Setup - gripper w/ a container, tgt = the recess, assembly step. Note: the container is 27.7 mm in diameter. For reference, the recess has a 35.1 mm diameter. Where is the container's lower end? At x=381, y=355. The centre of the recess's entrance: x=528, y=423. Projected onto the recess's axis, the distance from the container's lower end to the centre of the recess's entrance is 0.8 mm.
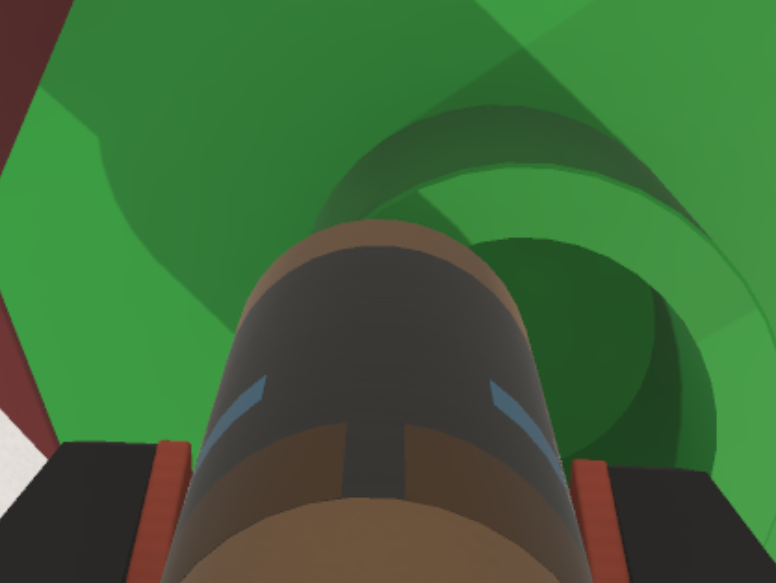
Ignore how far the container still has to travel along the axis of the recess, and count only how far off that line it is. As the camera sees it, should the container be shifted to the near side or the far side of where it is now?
the far side

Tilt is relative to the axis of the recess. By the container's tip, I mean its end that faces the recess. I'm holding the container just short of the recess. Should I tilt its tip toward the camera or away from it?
Away from the camera.

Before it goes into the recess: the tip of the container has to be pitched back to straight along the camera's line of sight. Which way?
Away from the lens

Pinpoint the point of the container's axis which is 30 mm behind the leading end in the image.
x=378, y=542

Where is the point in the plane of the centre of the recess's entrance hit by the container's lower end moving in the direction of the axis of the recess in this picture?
x=381, y=352

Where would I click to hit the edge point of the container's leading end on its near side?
x=367, y=233

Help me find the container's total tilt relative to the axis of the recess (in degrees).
3°
